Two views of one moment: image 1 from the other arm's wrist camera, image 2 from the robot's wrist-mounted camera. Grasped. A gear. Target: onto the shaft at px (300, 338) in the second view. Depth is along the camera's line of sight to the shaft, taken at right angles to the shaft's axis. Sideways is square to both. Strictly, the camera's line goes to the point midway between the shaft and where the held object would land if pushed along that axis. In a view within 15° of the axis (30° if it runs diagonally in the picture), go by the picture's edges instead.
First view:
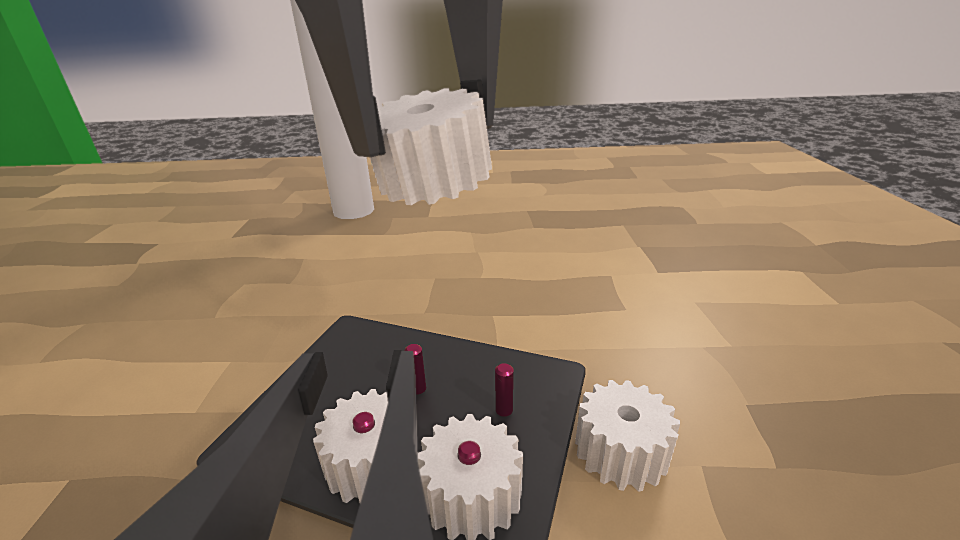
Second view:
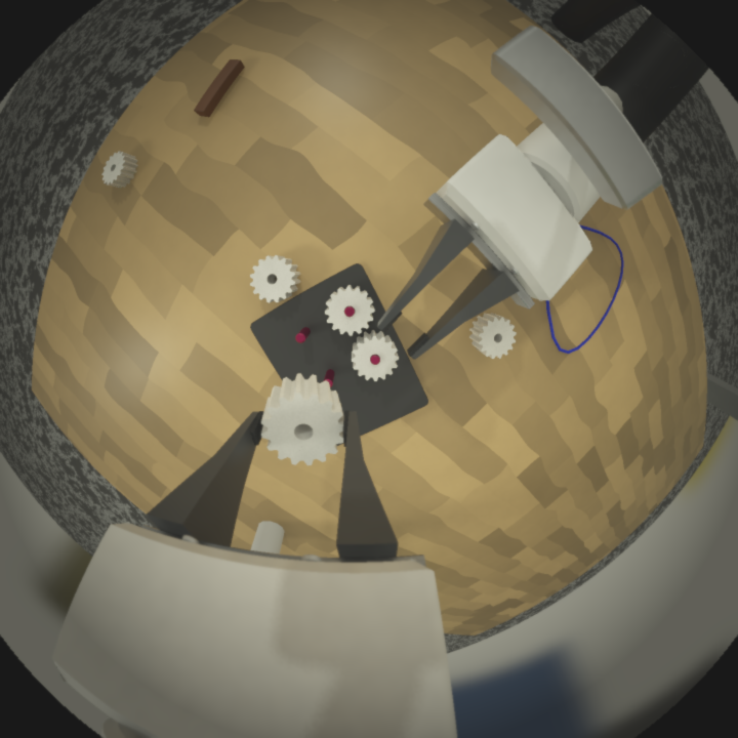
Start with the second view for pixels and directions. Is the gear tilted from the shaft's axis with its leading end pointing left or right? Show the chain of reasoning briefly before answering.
Leading end at (303,408)
20 mm back along its center line: (303,428)
If it were straight, that would be at (296,428)
The difference has a component of 5.9 px right
At about 2.1 px/mm, that's 5.9 / 2.1 = 2.8 mm
Its tail end leans asin(2.8 / 20) = 8° that way, so its leading end points left
Answer: left
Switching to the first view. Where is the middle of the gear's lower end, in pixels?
(435,176)
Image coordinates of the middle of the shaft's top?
(504,367)
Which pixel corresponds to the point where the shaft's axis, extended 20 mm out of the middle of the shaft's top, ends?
(504,332)
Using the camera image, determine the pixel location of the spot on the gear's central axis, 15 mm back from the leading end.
(426,135)
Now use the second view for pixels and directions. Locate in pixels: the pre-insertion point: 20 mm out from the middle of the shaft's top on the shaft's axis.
(295,344)
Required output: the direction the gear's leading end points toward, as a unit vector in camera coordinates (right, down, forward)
[-0.20, -0.33, 0.92]
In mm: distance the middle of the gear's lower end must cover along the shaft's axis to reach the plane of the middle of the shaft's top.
89.4 mm
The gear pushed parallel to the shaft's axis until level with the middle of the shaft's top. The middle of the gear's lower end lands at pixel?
(322,357)
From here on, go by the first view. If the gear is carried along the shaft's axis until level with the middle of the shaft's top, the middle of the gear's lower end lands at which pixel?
(450,368)
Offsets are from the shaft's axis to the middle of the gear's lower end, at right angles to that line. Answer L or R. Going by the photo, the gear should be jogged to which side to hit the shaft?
R
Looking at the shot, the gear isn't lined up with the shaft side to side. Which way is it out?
Left
